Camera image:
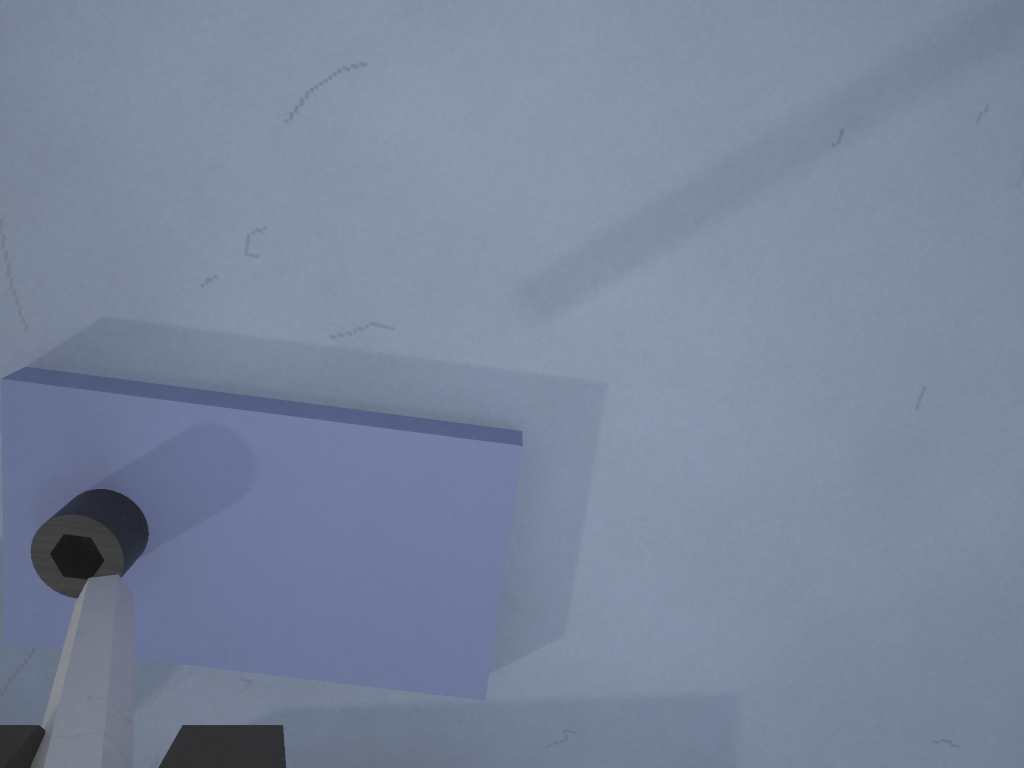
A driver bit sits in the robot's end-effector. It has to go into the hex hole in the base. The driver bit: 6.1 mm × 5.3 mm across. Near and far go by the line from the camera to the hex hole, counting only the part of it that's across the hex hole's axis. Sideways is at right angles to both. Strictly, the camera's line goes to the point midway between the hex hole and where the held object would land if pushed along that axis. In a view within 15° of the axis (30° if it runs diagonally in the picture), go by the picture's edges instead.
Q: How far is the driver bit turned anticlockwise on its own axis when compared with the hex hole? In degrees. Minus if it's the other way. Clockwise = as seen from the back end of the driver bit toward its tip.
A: 8
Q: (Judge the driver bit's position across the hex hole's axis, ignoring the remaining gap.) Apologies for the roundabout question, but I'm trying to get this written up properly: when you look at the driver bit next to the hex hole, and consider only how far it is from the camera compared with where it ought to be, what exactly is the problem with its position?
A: It's too close to the camera
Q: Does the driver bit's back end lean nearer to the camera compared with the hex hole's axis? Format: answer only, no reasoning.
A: Yes
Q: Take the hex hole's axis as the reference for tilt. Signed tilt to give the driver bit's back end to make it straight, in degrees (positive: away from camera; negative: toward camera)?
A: +26°
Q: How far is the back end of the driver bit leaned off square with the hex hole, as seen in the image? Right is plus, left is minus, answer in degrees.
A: 6°
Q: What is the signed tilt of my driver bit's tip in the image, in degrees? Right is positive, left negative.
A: -6°
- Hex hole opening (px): [77, 557]
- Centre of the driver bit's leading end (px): [105, 598]
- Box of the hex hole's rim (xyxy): [51, 534, 103, 579]
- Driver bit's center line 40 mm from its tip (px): [88, 717]
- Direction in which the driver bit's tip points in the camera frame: [-0.38, 0.00, 0.93]
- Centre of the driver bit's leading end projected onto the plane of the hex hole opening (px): [143, 554]
